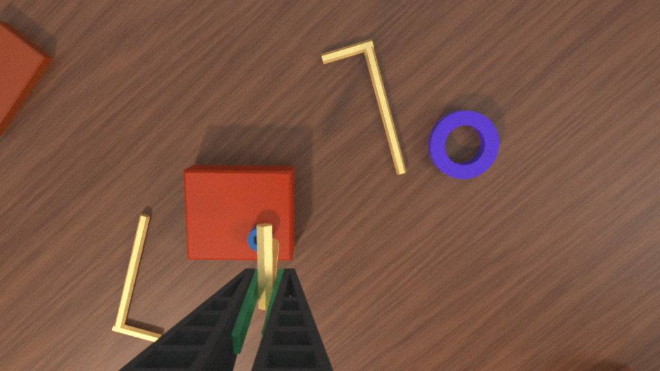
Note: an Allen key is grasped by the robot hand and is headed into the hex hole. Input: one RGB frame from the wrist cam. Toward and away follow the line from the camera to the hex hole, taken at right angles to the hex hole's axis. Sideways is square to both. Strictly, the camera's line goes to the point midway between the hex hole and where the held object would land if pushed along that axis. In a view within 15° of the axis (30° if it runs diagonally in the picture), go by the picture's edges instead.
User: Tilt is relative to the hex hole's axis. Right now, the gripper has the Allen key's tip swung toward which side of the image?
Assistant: Left
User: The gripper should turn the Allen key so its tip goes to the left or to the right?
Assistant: So the tip goes to the right.
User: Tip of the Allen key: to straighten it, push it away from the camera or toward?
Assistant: Toward
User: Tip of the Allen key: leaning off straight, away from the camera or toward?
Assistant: Away
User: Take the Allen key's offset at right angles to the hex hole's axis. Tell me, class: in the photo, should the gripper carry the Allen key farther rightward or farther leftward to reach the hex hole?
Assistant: It should carry it farther leftward.
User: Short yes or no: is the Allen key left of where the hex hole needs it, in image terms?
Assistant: No
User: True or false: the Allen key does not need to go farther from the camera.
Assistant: False
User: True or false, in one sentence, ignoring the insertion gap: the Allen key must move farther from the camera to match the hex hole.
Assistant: True, it must move farther from the camera.
